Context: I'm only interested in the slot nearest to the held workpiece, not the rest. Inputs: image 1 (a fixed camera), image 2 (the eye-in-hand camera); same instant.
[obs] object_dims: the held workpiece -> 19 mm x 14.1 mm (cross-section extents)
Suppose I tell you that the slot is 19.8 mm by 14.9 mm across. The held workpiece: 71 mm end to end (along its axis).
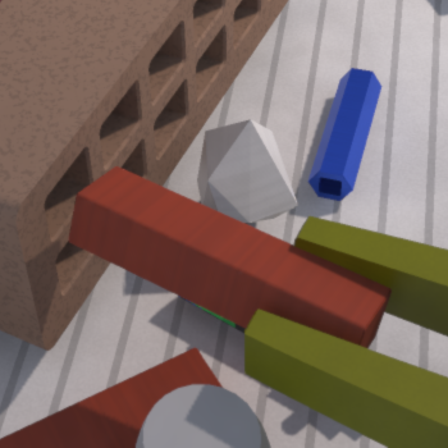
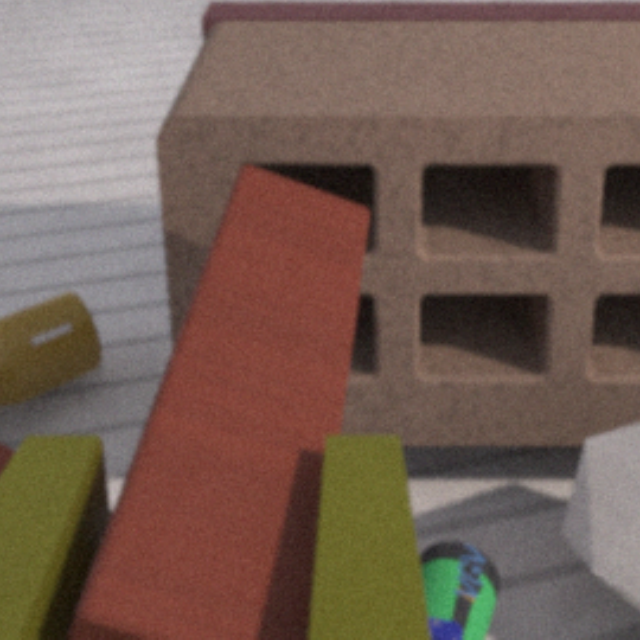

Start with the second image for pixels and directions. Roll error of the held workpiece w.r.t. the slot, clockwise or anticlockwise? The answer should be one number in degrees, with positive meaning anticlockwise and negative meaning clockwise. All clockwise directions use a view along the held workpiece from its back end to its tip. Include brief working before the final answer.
Across its tip, its midline runs from [227, 202] to [354, 247]
Matched to the slot, that would run from [223, 223] to [358, 227]
So it's rolled about 21° clockwise
=> -21

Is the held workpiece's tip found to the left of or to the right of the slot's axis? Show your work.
Tip at [291, 225], slot at [307, 212]
Gap along the axis ≈ 7.5 mm
Pushed straight in, it lands at [295, 200]
Its miss has a component of 13.6 px to the left
Scale that way ≈ 6.82 px/mm
Offset = 13.6 / 6.82 = 2.0 mm
=> left

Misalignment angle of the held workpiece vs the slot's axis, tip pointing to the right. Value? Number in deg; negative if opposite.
2

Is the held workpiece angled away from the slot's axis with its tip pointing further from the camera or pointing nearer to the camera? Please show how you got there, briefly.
If it were straight, the held workpiece would be seen about 29° from end-on
It's seen about 33° from end-on
Its back end leans 33 - 29 = 4° further from the camera, so its tip points nearer to the camera
=> nearer

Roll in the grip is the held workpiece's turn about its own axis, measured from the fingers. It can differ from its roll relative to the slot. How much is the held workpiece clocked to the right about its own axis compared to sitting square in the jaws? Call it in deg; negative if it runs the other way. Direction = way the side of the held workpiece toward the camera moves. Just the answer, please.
21

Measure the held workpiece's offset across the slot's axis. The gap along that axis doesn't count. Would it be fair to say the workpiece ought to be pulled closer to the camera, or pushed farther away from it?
pushed

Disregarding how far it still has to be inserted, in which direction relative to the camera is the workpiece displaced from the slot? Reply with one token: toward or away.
toward
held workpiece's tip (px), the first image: [92, 203]
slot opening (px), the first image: [69, 194]
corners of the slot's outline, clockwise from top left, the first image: [86, 146], [92, 187], [53, 241], [45, 201]
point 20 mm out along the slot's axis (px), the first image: [141, 220]
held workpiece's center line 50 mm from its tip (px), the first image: [280, 291]
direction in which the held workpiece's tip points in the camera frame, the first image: [-0.84, -0.37, 0.39]
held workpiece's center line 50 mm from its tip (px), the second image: [221, 499]
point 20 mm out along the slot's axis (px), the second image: [296, 284]
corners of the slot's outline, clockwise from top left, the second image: [237, 166], [374, 166], [374, 256], [242, 256]
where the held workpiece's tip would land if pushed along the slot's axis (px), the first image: [65, 193]

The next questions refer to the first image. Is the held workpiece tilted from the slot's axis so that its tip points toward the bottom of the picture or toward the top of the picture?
up

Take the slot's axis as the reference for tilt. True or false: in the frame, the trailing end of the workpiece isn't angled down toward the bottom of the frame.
False
